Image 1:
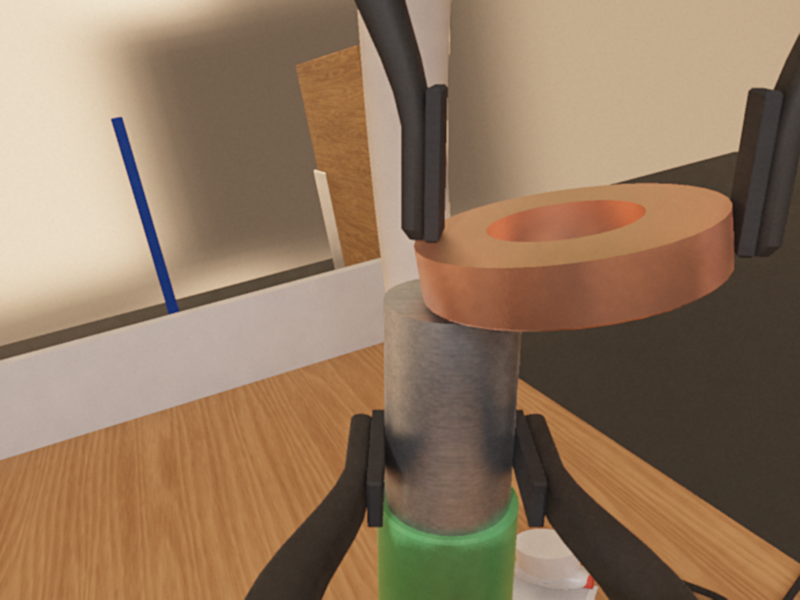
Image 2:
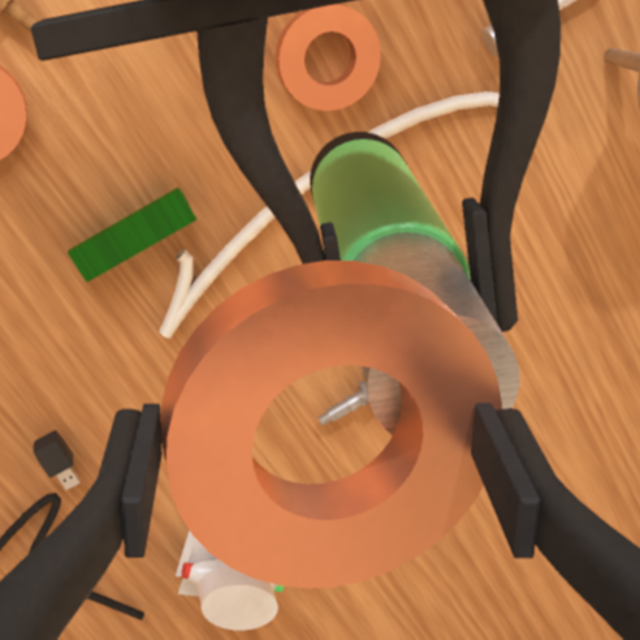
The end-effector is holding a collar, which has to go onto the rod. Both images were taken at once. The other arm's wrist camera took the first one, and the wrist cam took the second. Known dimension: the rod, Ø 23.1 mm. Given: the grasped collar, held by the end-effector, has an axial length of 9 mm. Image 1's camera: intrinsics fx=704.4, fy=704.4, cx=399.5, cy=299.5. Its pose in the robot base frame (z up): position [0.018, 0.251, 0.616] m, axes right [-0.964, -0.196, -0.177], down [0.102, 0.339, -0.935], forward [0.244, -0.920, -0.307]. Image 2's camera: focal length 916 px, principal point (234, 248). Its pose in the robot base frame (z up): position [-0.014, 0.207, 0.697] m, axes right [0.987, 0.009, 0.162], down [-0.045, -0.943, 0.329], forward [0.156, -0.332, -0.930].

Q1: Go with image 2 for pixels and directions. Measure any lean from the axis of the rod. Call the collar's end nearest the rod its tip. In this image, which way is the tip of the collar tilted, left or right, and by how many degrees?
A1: Left, 10.1 degrees
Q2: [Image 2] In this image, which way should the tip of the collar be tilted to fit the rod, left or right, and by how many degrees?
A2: Right, 10.1 degrees
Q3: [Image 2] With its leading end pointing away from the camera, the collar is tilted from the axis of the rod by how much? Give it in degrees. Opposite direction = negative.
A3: -3.2
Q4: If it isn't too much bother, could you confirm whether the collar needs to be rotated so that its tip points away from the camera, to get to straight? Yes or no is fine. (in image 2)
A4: Yes
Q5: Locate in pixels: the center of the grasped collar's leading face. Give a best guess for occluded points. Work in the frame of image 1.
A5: (569, 274)
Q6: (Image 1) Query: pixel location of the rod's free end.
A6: (452, 298)
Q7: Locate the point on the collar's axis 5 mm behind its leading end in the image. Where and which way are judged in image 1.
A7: (566, 244)
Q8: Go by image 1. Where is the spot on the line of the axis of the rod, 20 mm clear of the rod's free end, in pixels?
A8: (456, 177)
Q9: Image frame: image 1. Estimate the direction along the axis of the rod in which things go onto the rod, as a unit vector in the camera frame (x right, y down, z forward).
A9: [0.00, 0.94, 0.35]
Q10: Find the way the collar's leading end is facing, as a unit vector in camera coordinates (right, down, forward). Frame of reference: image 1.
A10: [0.18, 0.94, 0.30]
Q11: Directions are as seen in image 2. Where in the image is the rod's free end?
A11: (443, 384)
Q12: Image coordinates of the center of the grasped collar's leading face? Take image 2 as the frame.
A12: (322, 412)
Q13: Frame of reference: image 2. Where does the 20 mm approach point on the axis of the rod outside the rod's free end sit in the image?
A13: (473, 455)
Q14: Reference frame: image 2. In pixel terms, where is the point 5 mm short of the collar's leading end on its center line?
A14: (330, 429)
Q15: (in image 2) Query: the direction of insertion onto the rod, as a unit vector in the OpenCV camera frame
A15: [0.02, -0.33, 0.94]
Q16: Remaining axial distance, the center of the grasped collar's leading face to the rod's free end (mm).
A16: 5 mm
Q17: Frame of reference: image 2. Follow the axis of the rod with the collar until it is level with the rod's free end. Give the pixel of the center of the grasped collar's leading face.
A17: (320, 397)
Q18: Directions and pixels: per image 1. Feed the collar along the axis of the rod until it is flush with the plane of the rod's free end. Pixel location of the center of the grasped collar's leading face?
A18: (567, 300)
